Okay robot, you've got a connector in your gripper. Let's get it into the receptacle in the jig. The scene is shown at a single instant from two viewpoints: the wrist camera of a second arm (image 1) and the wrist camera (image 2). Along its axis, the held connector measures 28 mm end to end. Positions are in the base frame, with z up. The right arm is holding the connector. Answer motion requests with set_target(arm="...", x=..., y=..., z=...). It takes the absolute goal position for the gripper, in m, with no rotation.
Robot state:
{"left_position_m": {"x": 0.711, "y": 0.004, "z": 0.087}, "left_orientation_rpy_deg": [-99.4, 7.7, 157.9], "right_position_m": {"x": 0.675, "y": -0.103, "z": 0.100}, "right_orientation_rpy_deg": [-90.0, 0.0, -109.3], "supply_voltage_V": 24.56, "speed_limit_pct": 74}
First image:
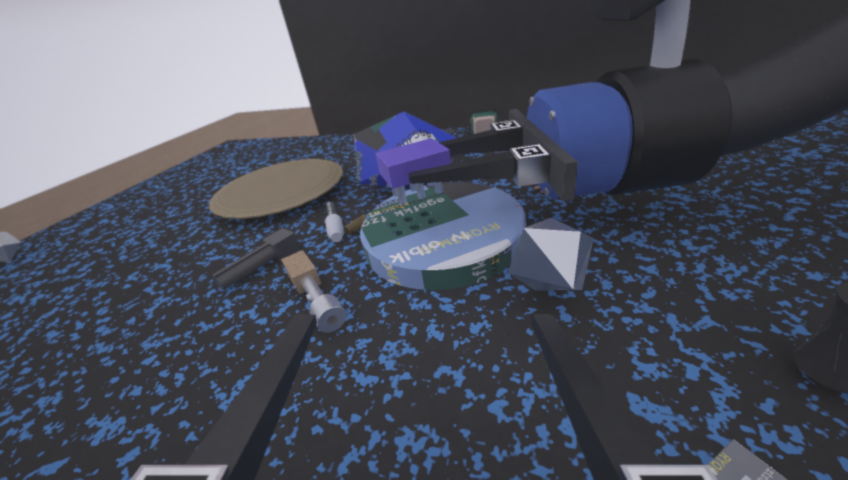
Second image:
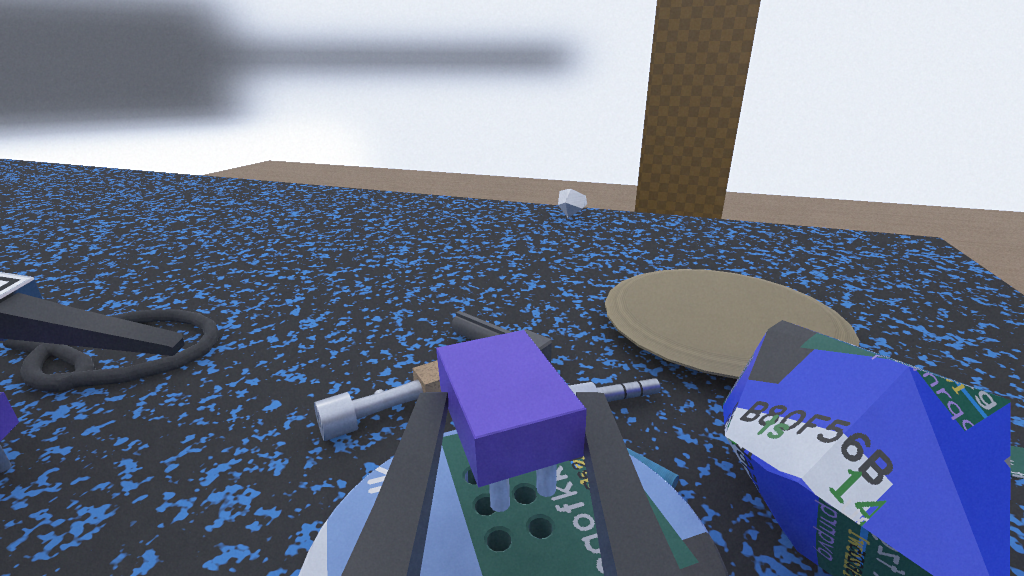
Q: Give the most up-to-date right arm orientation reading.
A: [-90.0, 0.0, -109.3]
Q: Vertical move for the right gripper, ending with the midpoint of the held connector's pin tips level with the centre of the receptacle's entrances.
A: set_target(arm="right", x=0.675, y=-0.103, z=0.080)
